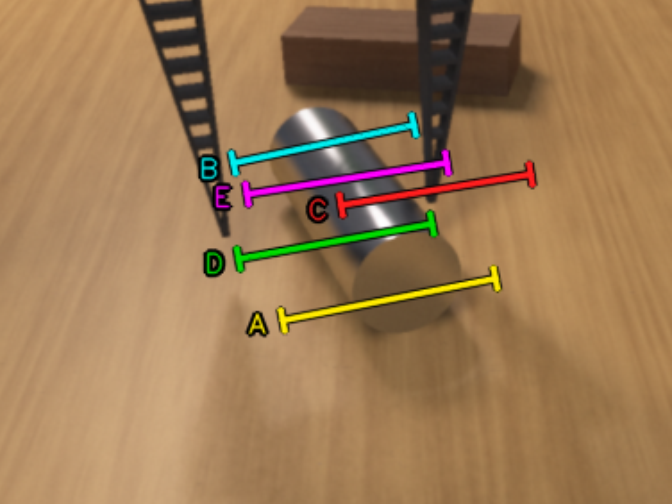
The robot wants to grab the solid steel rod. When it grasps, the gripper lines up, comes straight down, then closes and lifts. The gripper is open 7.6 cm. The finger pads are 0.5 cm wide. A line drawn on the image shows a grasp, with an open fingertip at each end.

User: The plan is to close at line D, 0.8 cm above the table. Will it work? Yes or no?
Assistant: Yes
